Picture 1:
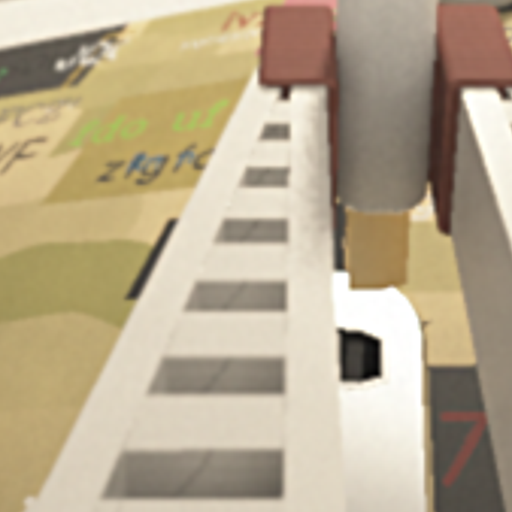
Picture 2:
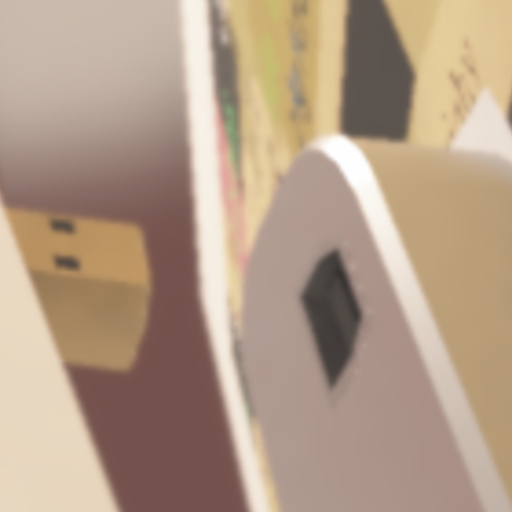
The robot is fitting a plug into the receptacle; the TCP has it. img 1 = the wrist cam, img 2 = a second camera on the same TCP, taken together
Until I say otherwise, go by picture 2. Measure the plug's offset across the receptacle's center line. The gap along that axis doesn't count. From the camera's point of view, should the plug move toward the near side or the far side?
Toward the far side.
